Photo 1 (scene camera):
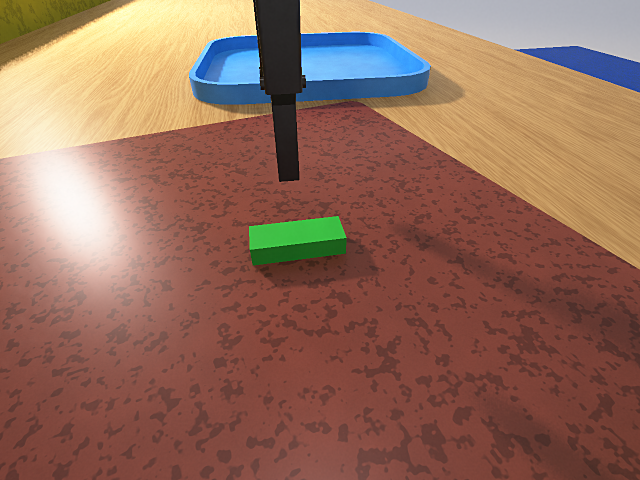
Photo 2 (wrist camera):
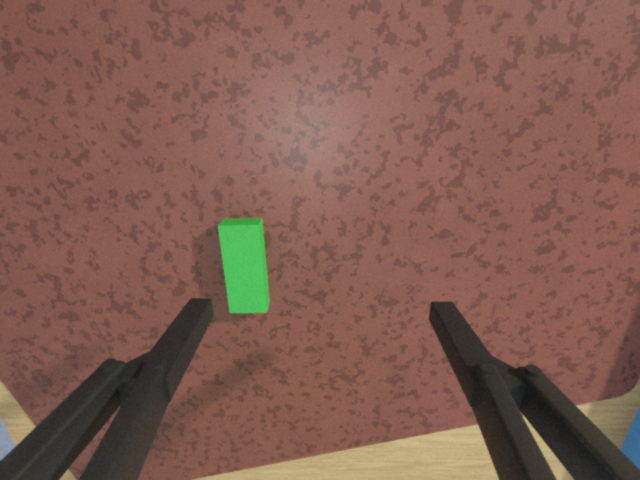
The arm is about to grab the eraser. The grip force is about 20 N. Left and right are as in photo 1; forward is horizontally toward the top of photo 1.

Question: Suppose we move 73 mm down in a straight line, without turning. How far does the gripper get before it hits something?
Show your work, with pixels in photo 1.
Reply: Path of the gripper's tip: [282, 132] to [290, 226]
Height above the table: 55 mm to -17 mm
After 45 mm, a finger hits the eraser at [302, 244].
Answer: About 45 mm
